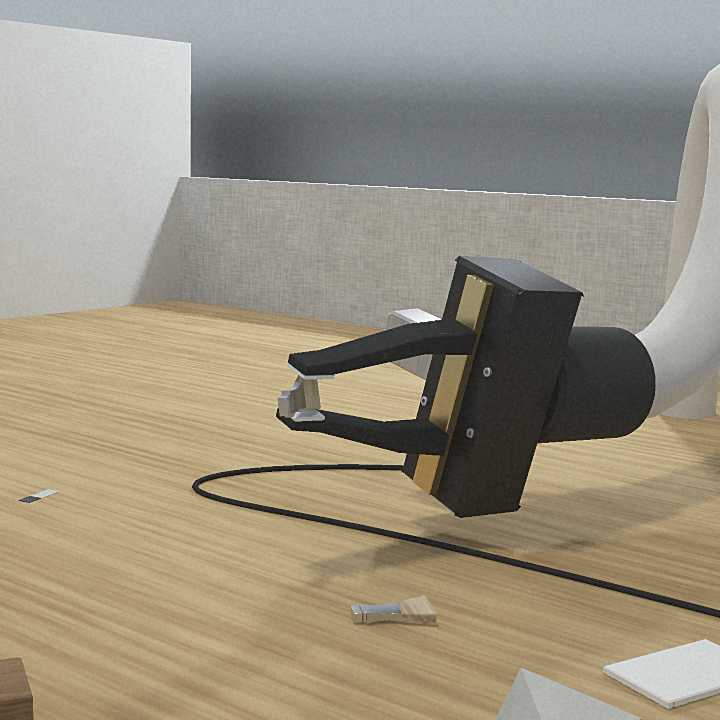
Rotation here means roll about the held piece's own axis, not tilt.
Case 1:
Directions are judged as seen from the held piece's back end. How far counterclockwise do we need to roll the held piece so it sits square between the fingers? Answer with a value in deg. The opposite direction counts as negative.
+21
